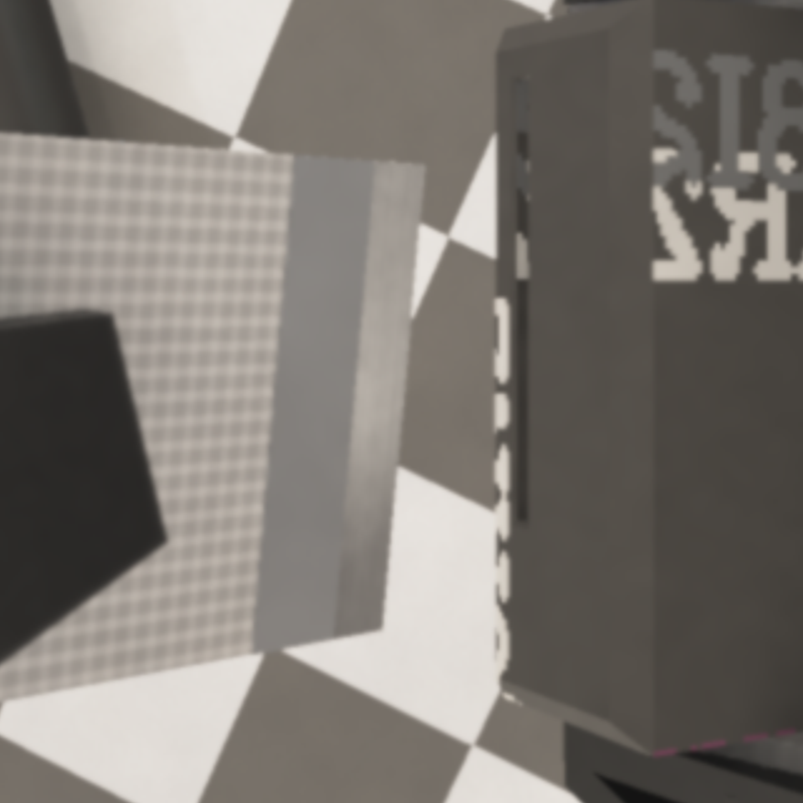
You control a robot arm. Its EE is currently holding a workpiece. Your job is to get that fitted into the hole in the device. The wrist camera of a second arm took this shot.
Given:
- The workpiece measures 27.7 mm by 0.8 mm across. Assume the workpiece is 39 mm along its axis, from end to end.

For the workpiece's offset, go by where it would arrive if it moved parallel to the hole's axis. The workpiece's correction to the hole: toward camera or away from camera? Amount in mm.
Away from camera, 3.5 mm.
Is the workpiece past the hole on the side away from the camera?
No
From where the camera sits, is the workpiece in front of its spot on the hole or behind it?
in front
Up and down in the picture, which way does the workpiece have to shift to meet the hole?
Up
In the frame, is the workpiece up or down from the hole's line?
It's down from the line in the frame.
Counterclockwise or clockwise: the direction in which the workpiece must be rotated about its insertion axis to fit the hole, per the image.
counterclockwise
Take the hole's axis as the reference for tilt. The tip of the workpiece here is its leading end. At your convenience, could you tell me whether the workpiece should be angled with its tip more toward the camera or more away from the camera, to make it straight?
Toward
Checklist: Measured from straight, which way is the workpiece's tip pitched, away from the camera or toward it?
The tip is pitched 16° away from the camera.
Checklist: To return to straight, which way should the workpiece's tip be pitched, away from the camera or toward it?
The tip should be pitched 16° toward the camera.
